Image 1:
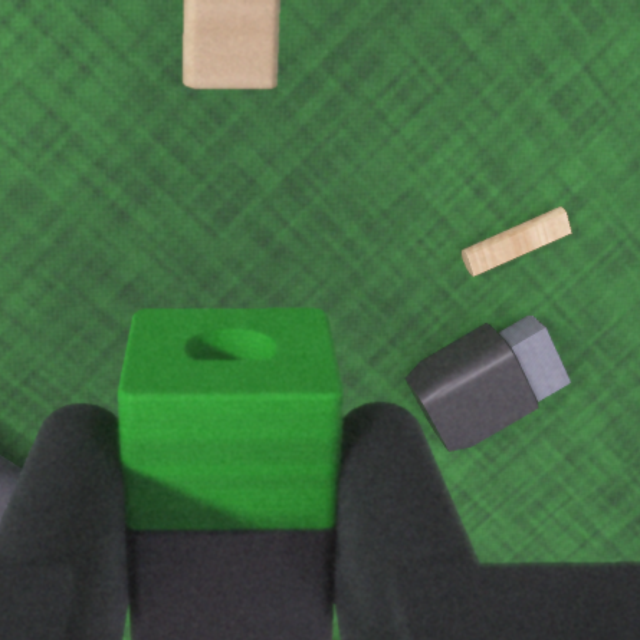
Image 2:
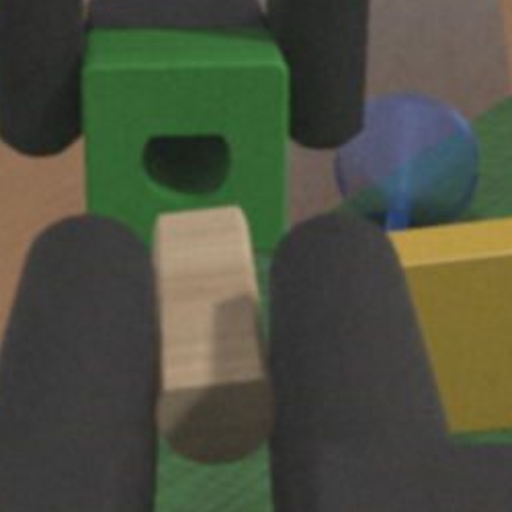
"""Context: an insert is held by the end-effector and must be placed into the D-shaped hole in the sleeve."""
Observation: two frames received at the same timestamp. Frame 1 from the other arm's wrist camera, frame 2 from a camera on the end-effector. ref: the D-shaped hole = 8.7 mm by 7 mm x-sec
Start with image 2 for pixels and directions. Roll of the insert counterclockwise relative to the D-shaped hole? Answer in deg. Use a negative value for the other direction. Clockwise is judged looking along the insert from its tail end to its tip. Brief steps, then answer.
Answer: Across its tip, its midline runs from [154, 240] to [247, 229]
Matched to the D-shaped hole, that would run from [153, 236] to [247, 234]
So it's rolled about 6° counterclockwise
Answer: 6
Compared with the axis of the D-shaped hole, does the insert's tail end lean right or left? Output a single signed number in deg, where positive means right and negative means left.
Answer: -2
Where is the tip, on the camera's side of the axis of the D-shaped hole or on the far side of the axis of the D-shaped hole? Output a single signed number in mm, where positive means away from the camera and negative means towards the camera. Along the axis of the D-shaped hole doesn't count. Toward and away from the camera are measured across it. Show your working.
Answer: Image 2: tip at [200, 235], D-shaped hole at [186, 161]
Image 1: tip at [230, 83], D-shaped hole at [230, 347]
Let g be the gap along the axis, d the offset away from image 2's camera, and s the offset to the right in image 2
s ≈ 0.3 mm
In image 2 it looks 6.0 mm out along the axis: 0.33 g + 0.94 d = 6.0
In image 1 it looks 21.6 mm out along the axis: 0.91 g + 0.42 d - 0.06 s = 21.6
Solving: g = 24.8 mm, d = -2.3 mm
Answer: -2.3
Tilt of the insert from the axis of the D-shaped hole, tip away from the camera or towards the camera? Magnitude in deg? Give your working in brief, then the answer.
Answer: If it were straight, the insert would be seen about 22° from end-on
It's seen about 24° from end-on
Its tail end leans 24 - 22 = 2° away from the camera, so its tip points towards the camera
Answer: Towards, 2 degrees
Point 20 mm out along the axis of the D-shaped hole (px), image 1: [229, 135]
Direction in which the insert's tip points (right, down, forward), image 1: [-0.03, 0.92, 0.39]
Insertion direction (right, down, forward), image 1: [0.00, 0.91, 0.42]
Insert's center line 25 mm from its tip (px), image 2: [214, 388]
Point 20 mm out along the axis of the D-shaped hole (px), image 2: [198, 239]
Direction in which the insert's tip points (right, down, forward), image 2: [-0.04, -0.35, 0.94]
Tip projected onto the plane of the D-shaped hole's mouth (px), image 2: [185, 139]
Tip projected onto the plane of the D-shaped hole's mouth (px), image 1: [231, 358]
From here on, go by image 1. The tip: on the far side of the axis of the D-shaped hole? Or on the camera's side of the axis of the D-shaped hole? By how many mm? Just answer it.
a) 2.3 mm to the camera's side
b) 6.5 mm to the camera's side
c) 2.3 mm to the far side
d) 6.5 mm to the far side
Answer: a
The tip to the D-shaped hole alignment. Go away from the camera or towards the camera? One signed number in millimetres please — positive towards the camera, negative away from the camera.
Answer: -2.3
